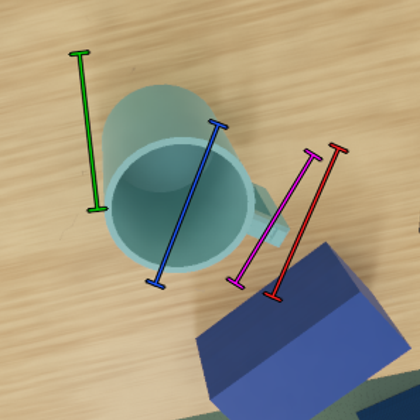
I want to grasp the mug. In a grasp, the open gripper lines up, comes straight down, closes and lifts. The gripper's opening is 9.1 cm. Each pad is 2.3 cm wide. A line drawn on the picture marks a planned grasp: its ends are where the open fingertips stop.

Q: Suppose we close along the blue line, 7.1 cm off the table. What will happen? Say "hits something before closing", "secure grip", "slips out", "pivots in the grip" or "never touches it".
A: secure grip
